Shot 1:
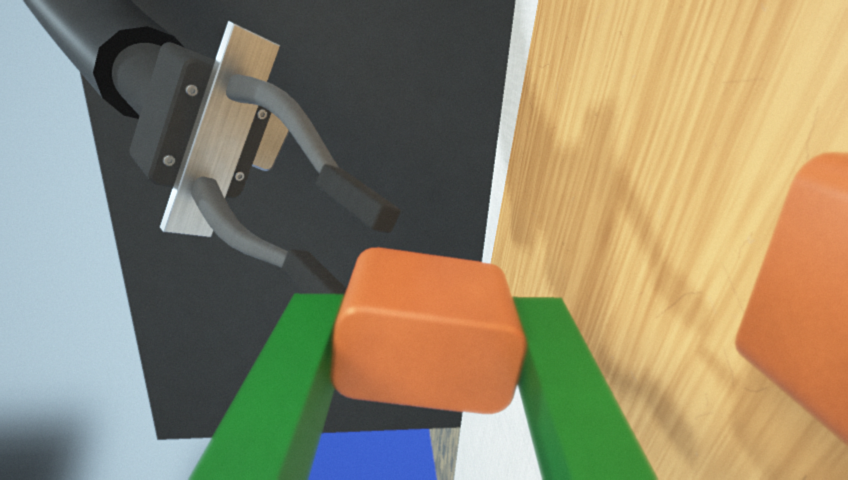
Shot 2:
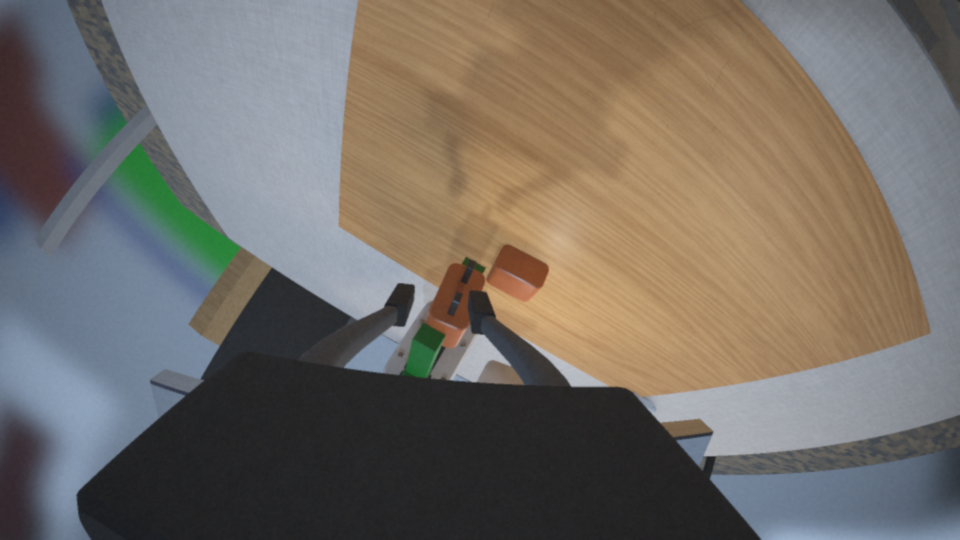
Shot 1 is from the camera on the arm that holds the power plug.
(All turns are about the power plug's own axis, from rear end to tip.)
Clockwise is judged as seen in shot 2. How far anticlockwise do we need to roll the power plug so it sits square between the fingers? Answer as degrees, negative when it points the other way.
-8
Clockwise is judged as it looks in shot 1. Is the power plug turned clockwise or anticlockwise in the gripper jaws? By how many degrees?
clockwise, 8°
